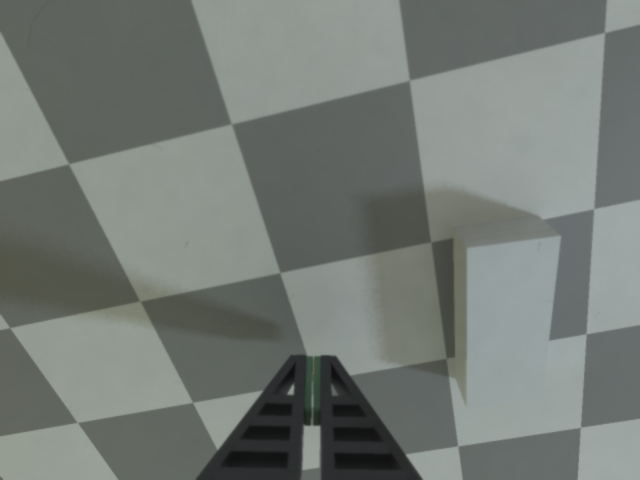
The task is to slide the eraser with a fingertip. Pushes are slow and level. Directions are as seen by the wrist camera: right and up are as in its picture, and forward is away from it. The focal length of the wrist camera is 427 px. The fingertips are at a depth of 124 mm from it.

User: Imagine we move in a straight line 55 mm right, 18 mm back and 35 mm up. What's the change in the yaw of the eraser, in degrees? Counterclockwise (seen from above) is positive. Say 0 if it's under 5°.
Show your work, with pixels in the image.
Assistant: The push goes from (313, 363) to (535, 241).
In the image, it goes mostly right.
The center of mass is at (500, 318). Projected to the push's height, it's at (502, 322).
The push's line passes above the center of mass.
Pushing right, above the center of mass, turns it clockwise.
Answer: -39

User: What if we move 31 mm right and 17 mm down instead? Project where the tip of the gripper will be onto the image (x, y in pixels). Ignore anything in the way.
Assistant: (420, 421)

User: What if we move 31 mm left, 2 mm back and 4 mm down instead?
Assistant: (205, 380)
